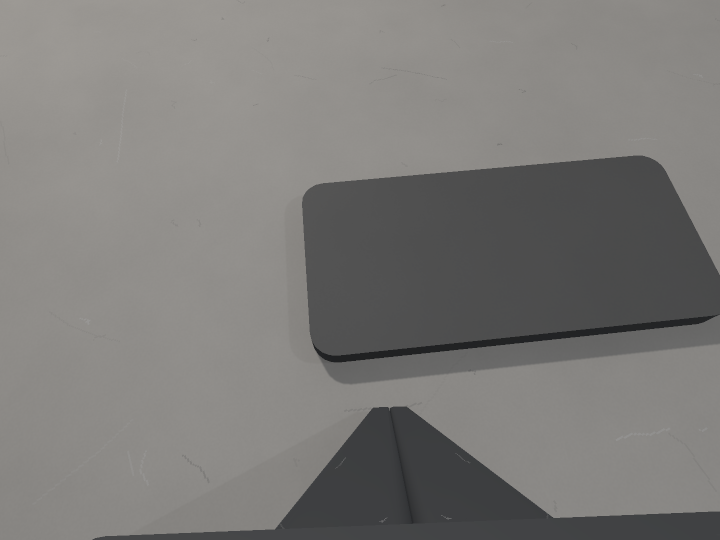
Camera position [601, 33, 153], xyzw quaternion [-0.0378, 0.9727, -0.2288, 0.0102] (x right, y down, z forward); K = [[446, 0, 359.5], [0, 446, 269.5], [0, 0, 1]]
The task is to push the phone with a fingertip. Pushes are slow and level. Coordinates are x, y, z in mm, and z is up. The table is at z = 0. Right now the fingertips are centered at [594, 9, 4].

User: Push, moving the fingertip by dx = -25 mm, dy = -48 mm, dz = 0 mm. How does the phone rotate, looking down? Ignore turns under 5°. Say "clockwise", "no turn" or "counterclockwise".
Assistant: clockwise

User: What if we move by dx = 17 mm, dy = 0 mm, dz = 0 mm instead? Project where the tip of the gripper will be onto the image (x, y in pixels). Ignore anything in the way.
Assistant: [336, 408]

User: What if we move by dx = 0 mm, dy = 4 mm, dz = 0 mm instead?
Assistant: [389, 424]
